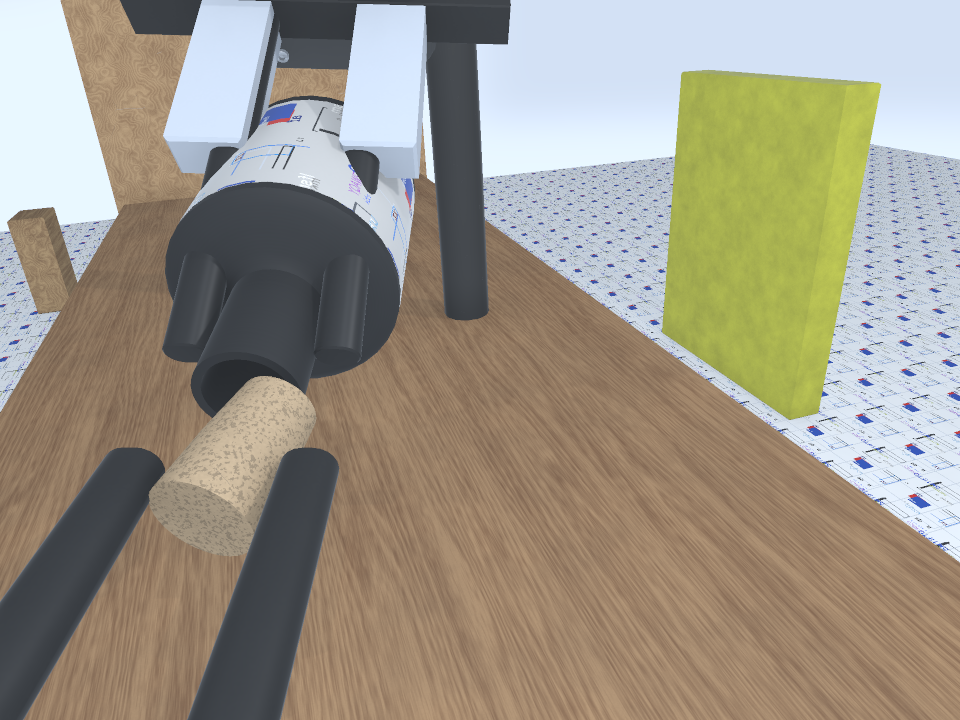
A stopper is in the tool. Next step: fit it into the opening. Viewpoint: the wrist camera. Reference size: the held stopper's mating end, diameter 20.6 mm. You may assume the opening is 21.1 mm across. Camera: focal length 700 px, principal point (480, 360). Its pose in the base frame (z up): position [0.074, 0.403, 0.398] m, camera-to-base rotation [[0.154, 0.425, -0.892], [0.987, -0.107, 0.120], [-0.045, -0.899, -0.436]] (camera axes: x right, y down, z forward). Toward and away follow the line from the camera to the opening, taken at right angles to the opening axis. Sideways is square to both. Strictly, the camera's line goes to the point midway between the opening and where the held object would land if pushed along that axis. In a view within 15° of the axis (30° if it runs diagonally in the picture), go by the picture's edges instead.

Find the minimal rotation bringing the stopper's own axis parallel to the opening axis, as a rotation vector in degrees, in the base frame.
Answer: [4, 1, 14]

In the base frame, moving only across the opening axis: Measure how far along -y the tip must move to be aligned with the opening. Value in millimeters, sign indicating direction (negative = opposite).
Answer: 8.8

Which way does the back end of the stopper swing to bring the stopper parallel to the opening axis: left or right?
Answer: right

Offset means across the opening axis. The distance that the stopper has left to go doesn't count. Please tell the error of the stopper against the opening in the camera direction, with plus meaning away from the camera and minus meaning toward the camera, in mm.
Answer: -4.8 mm

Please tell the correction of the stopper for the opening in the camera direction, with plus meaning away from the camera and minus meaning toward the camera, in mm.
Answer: +4.8 mm

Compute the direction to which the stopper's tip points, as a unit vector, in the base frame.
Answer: [-0.89, 0.39, 0.22]

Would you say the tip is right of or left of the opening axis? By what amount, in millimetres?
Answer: 7.6 mm right

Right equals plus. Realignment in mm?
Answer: -7.6 mm
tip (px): (279, 406)
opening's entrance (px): (247, 394)
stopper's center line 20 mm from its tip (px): (234, 471)
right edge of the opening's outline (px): (291, 407)
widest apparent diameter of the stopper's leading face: 80 px
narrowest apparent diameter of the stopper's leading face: 49 px
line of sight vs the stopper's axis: 52°
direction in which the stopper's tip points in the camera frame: [0.24, -0.62, 0.75]
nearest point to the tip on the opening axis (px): (241, 410)
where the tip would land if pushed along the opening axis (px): (284, 389)
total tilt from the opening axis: 14°
